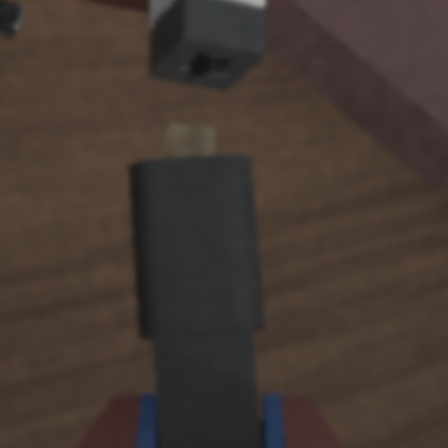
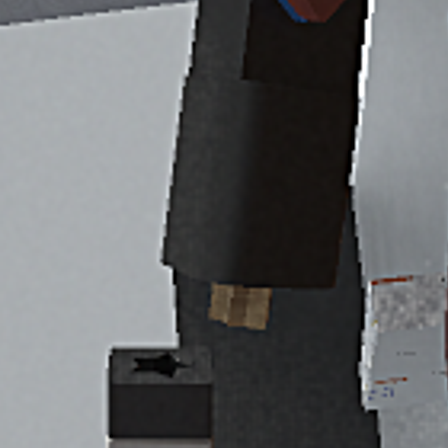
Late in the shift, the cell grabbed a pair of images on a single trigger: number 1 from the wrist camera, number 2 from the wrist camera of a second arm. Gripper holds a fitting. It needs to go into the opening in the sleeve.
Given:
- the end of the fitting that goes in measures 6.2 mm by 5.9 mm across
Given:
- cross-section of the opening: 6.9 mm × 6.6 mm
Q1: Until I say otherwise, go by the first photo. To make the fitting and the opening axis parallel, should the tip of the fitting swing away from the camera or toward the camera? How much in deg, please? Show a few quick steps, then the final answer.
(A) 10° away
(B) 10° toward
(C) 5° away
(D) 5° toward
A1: If it were straight, the fitting would be seen about 67° from end-on
It's seen about 77° from end-on
Its back end leans 77 - 67 = 10° away from the camera, so its tip points toward the camera
Answer: A
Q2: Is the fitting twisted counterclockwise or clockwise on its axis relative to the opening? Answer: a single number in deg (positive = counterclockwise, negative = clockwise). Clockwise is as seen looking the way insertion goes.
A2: +25
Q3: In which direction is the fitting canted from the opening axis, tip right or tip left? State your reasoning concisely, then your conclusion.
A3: Tip at (187, 127)
30 mm back along its center line: (206, 385)
If it were straight, that would be at (189, 383)
The difference has a component of 16.8 px right
At about 9.15 px/mm, that's 16.8 / 9.15 = 1.8 mm
Its back end leans asin(1.8 / 30) = 3° that way, so its tip points left
Answer: left
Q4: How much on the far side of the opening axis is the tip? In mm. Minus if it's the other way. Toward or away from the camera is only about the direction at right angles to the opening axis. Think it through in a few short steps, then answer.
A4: The first photo: tip at (187, 127), opening at (206, 66)
The second photo: tip at (240, 322), opening at (160, 364)
Let g be the gap along the axis, d the offset away from the first photo's camera, and s the offset to the right in the first photo
s ≈ -2.2 mm
In the first photo it looks 7.2 mm out along the axis: 0.9 g + 0.45 d = 7.2
In the second photo it looks 8.2 mm across the axis (right is positive): 0.91 d - 0.41 s = 8.2
Solving: g = 4.0 mm, d = 8.0 mm
Answer: +8.0
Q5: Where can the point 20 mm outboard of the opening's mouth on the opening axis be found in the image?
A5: (208, 238)
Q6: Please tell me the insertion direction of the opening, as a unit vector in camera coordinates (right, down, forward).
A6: [-0.02, -0.90, 0.44]
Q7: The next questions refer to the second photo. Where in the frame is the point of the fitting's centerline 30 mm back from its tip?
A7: (279, 28)
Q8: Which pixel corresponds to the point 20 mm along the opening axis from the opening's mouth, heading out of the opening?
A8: (160, 171)
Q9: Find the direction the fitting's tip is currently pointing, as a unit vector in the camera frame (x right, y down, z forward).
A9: [-0.13, 0.99, 0.03]
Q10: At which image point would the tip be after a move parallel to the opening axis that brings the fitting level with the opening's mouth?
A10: (239, 359)
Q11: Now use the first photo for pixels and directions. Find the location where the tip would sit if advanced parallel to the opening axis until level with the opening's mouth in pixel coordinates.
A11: (187, 96)
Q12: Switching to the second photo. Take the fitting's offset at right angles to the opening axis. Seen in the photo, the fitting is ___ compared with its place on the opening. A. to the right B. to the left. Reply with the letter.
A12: A
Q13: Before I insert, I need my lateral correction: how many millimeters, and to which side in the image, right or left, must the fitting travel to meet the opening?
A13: 8.1 mm, left
